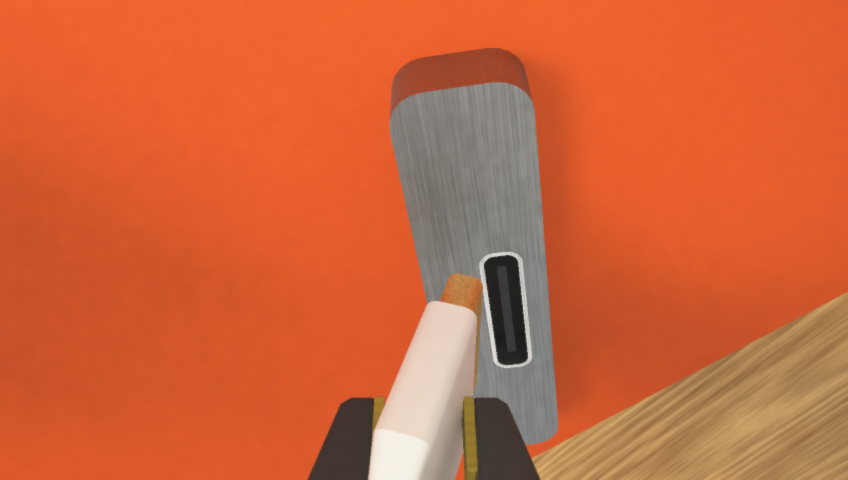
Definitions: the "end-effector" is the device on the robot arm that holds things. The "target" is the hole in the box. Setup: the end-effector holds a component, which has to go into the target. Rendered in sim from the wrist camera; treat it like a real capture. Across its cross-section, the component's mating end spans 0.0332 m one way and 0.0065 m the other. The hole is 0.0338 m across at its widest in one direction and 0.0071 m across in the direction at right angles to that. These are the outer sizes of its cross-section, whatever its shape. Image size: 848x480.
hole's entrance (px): [507, 313]
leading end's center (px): [464, 333]
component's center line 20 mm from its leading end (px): [434, 416]
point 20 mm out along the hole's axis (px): [515, 385]
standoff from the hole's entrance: 13.8 mm
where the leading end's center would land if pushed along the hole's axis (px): [461, 285]
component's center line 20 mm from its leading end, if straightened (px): [468, 416]
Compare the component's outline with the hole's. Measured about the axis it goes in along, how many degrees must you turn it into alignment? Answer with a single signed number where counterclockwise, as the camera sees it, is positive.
+9 degrees
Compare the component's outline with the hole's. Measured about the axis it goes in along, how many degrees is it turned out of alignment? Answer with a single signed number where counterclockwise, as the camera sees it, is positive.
-9 degrees
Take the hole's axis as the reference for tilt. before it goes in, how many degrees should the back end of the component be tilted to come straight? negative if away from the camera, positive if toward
+2°
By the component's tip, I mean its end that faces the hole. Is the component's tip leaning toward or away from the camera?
It's leaning toward the camera.
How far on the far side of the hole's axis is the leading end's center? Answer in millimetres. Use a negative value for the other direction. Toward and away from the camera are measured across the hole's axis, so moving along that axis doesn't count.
-9.6
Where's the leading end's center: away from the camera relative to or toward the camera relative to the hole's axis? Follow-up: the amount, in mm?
9.6 mm toward
